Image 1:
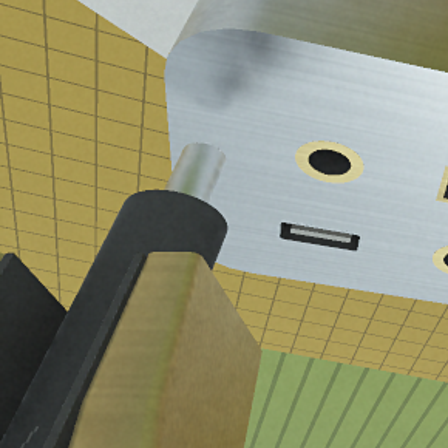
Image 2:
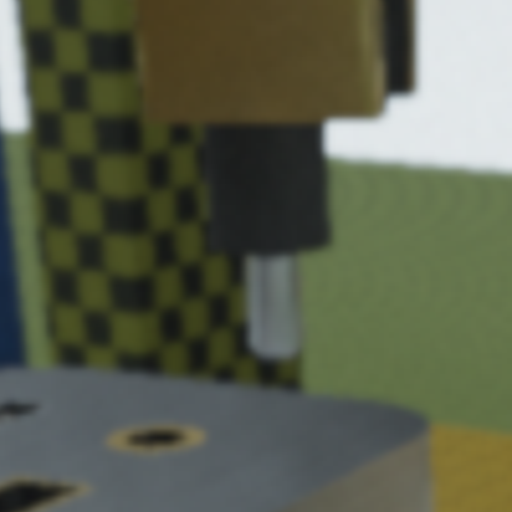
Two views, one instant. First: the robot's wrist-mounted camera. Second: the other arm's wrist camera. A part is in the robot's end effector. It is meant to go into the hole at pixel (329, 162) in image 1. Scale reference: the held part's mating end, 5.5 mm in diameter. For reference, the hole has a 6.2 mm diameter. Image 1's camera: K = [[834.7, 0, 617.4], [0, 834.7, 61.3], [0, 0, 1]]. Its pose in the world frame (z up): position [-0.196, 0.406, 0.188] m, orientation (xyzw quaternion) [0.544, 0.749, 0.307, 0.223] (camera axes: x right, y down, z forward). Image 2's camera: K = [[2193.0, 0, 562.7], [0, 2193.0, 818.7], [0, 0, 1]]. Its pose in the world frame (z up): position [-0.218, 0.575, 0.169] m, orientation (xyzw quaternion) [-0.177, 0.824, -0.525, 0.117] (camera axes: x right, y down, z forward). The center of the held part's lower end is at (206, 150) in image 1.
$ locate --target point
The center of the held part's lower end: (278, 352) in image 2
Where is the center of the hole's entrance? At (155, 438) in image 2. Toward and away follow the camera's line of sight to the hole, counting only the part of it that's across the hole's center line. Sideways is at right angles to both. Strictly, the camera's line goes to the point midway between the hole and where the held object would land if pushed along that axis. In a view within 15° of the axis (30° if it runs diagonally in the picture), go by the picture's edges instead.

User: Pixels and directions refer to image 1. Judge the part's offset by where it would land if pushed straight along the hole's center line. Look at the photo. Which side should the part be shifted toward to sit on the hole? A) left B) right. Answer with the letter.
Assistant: B

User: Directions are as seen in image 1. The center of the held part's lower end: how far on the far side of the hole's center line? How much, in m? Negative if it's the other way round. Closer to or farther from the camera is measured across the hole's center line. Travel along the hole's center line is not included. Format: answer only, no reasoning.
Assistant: -0.003

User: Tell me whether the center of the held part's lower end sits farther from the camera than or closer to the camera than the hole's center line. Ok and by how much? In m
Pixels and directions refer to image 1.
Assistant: 0.003 m closer
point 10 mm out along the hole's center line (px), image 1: (312, 218)
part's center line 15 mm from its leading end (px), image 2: (269, 204)
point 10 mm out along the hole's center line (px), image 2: (147, 339)
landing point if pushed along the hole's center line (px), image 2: (282, 409)
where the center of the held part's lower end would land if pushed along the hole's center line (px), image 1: (222, 117)
